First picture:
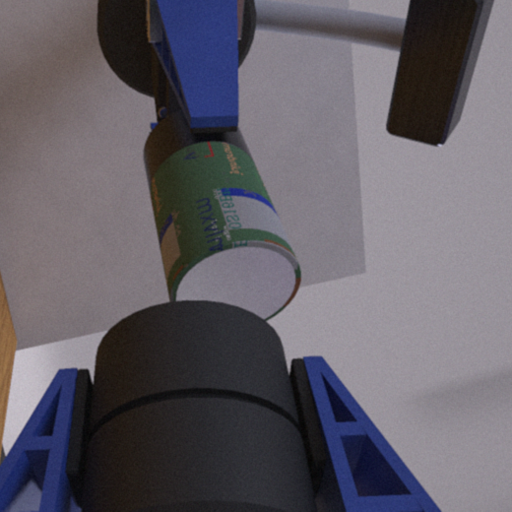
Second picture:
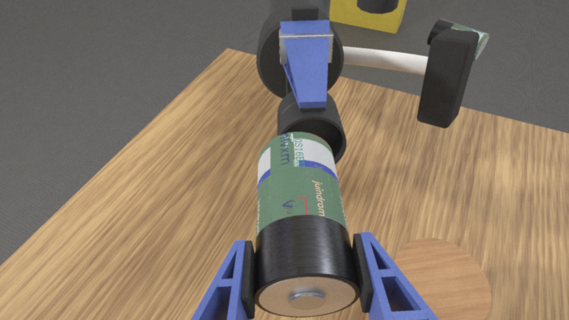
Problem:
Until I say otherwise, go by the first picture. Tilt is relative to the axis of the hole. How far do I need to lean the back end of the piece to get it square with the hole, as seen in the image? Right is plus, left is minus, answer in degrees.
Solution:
7°
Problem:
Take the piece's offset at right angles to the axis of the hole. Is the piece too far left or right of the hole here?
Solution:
right
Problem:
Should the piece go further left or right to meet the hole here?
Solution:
left
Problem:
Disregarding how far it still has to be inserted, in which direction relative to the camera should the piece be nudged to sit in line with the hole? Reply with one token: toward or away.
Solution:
toward
